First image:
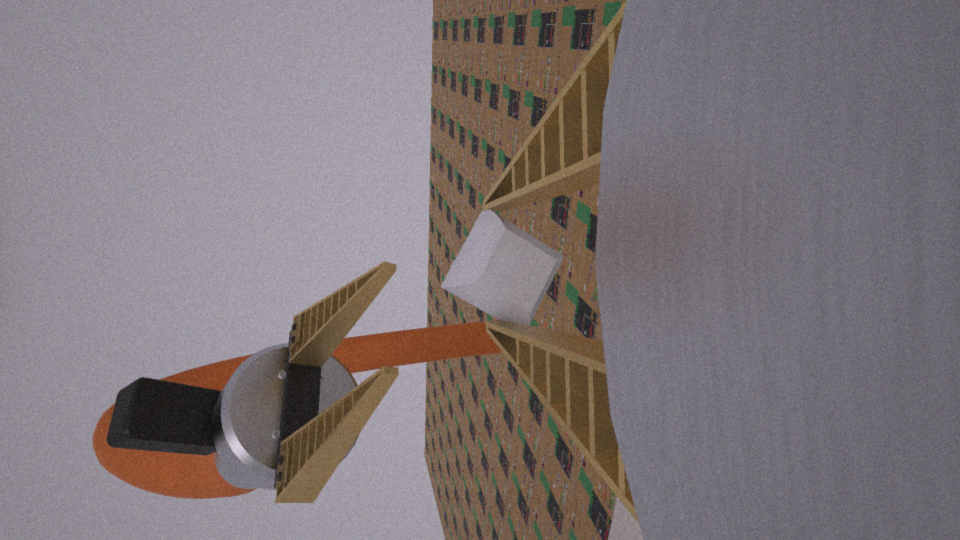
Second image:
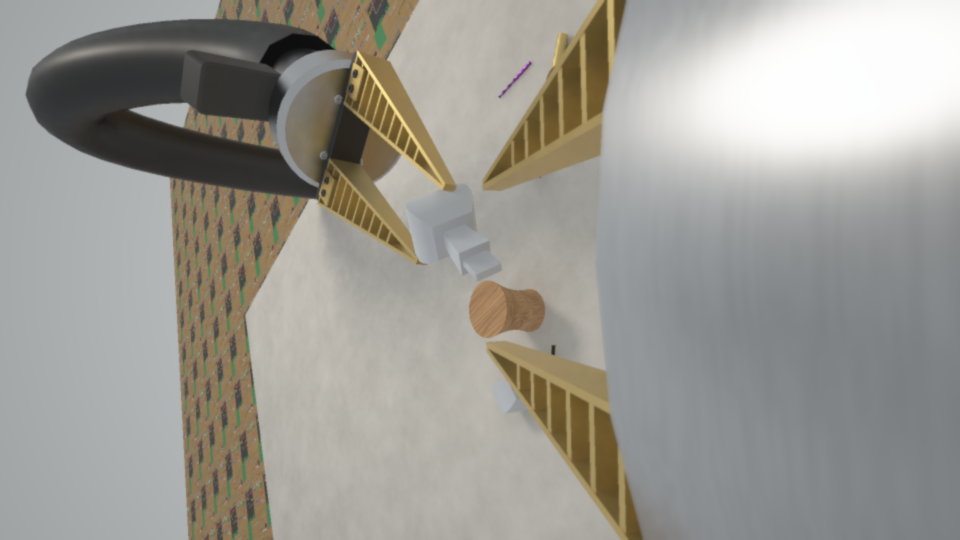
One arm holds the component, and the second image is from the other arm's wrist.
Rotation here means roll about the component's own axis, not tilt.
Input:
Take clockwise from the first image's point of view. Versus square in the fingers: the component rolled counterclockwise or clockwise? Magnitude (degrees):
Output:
31° clockwise

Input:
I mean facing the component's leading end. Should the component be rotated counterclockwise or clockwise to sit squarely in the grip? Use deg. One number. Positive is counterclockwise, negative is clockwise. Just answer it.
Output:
-31
